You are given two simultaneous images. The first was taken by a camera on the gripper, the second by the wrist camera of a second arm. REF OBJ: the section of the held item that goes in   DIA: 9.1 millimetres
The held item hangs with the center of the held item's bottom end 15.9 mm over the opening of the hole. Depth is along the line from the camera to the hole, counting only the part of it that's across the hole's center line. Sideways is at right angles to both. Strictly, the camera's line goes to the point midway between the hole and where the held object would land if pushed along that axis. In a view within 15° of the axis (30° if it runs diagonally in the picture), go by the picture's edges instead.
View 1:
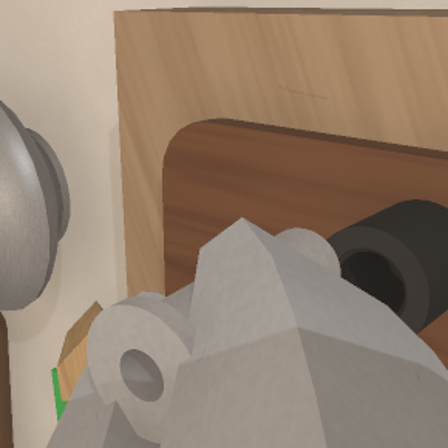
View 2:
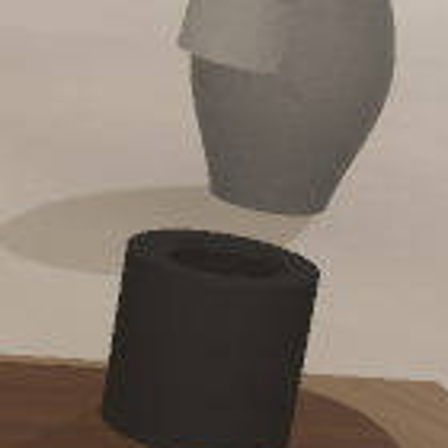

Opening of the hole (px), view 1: (367, 288)
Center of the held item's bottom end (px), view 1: (302, 267)
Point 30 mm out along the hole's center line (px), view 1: (219, 379)
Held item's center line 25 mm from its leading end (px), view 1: (164, 360)
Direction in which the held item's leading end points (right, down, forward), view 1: [0.60, -0.30, 0.74]
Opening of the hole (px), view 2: (223, 257)
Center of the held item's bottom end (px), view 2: (226, 57)
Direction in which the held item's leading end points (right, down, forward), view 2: [-0.25, 0.93, 0.27]
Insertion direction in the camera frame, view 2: [-0.14, 0.94, 0.31]
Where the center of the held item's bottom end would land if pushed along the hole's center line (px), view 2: (198, 231)
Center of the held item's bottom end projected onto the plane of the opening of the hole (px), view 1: (373, 230)
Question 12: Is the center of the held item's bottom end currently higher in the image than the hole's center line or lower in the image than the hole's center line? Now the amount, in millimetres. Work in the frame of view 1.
Higher, 6.0 mm
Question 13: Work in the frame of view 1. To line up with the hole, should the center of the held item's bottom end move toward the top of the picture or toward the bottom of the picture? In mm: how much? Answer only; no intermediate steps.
Down, 6.0 mm
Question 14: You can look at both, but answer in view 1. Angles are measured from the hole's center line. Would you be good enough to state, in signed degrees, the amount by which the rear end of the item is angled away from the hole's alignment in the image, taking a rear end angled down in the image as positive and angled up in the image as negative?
+4°
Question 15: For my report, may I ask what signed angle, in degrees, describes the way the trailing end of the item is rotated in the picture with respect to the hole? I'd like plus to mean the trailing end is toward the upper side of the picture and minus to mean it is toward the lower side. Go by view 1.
-4°
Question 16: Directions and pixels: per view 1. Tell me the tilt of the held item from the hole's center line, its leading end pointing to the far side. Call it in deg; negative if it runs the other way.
5
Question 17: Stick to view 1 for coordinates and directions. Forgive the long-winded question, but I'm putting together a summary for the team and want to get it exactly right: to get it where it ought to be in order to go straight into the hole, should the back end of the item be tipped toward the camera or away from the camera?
Away
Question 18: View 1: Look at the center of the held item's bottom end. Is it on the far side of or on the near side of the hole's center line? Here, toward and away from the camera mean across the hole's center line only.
Near side
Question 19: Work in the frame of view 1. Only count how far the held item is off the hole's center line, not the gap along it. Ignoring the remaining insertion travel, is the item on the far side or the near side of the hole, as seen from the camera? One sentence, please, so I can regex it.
It is on the near side.
